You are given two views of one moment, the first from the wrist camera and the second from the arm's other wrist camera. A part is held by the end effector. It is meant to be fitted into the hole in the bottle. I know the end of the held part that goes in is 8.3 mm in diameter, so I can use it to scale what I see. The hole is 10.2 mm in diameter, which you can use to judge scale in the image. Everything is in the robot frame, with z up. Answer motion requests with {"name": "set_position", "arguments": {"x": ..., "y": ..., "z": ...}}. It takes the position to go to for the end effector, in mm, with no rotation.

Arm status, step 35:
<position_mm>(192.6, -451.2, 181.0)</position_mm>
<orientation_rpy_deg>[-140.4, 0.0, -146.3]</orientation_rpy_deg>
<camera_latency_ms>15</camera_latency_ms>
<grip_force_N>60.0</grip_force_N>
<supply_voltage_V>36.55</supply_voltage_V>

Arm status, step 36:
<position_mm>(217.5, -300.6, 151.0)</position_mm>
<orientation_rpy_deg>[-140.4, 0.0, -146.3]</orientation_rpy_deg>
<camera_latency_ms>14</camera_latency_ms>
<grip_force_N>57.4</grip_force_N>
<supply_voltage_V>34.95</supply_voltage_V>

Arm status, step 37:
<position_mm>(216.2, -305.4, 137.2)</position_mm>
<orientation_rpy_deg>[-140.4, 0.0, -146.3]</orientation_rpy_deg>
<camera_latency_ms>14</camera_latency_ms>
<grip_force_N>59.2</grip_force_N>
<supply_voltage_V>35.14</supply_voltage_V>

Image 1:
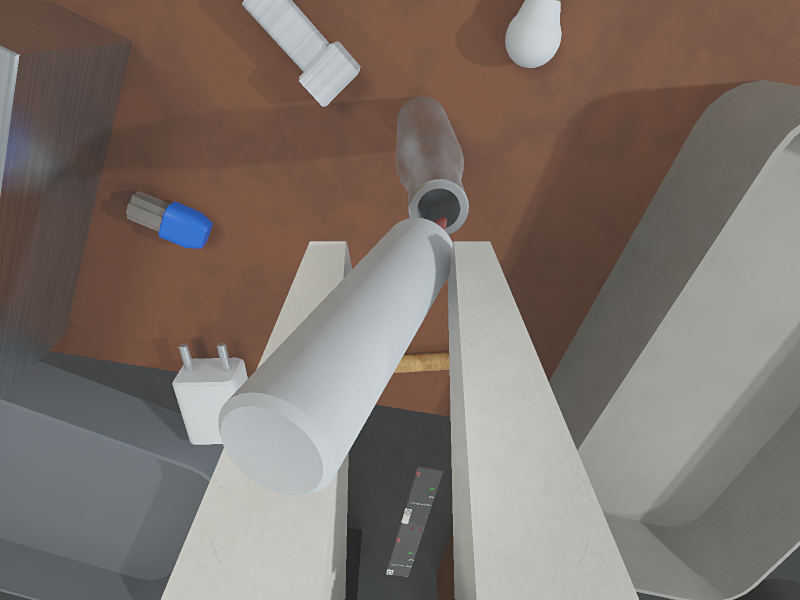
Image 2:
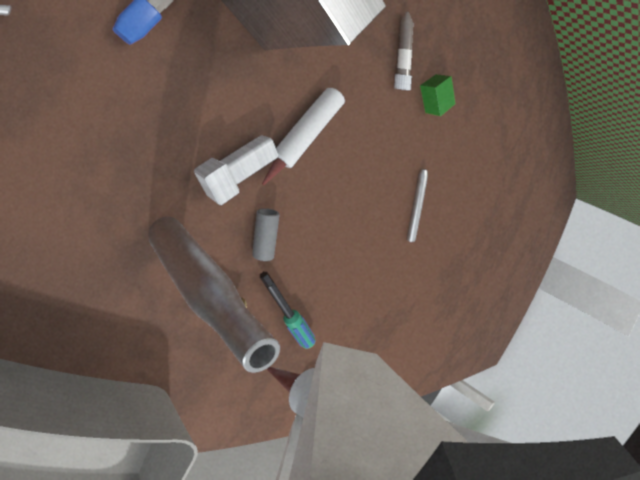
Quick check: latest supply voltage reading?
35.14 V

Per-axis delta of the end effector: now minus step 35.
(23.6, 145.8, -43.8)

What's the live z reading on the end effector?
137.2
